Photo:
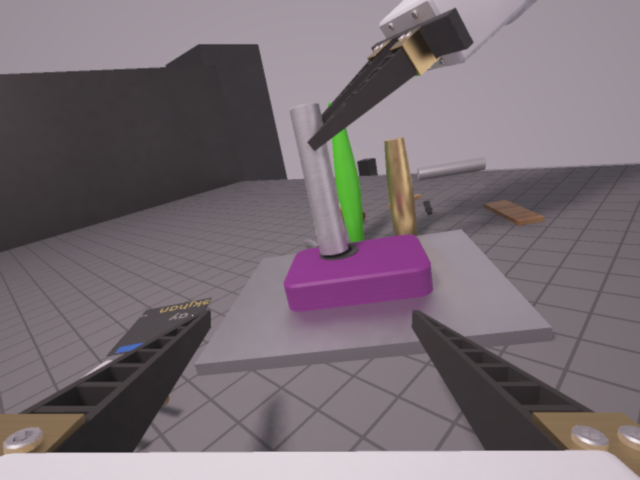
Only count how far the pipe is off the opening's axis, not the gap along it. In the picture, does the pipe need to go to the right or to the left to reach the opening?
It needs to go to the right.

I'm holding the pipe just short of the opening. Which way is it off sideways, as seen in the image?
Left.

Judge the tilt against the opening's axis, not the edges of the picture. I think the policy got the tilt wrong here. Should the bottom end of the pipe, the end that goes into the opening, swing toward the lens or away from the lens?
away

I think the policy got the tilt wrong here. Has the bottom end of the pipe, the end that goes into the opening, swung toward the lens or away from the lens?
toward

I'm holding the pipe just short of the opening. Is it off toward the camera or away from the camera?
It's off toward the camera.
